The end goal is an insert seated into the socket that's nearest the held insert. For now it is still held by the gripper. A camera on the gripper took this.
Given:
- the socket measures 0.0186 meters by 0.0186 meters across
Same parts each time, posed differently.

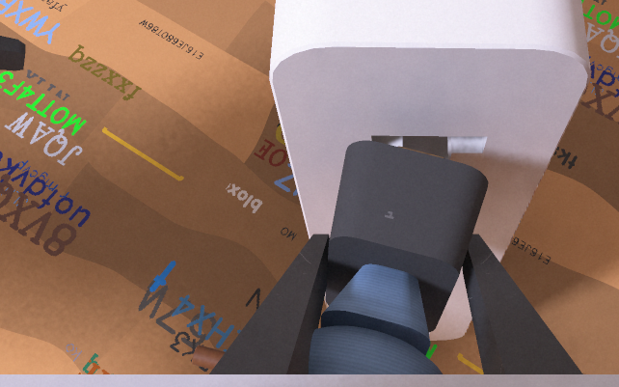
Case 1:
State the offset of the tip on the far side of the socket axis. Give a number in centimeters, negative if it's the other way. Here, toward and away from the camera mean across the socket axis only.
-0.21
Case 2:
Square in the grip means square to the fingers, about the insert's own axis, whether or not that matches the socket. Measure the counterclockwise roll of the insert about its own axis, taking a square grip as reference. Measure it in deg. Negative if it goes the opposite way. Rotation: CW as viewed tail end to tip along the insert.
-6
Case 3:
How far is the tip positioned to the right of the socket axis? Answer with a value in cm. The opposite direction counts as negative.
-0.13
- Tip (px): [418, 162]
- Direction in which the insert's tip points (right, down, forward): [0.23, -0.81, 0.54]

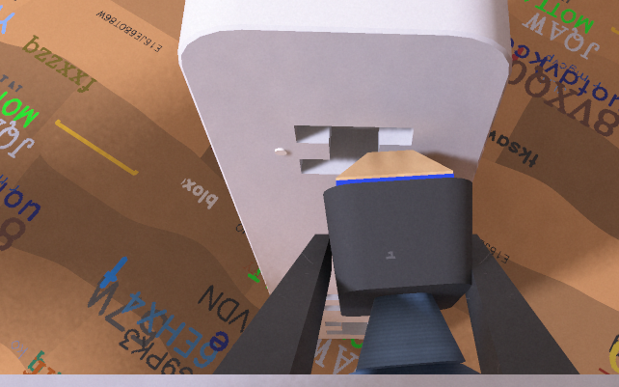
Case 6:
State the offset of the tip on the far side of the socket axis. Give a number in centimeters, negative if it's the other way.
-0.17
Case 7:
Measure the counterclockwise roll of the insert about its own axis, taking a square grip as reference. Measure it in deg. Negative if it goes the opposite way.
-3
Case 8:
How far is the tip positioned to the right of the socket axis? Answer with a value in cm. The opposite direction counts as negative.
0.58
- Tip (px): [389, 158]
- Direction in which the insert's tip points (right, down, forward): [-0.08, -0.94, 0.34]
